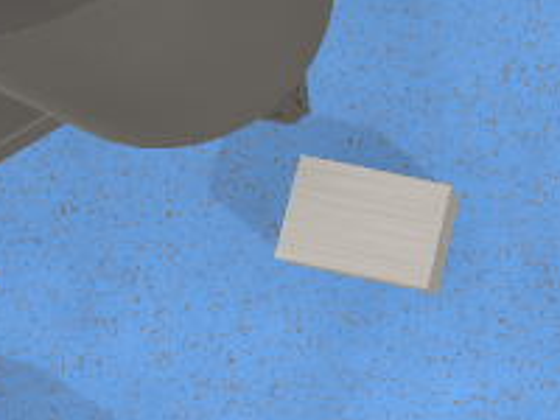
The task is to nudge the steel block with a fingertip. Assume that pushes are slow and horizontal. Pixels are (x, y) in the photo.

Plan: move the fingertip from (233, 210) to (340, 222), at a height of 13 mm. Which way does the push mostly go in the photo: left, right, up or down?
right

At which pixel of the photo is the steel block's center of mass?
(371, 226)

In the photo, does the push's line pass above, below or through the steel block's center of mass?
Through it

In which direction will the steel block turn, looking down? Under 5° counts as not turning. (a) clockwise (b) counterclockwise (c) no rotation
c
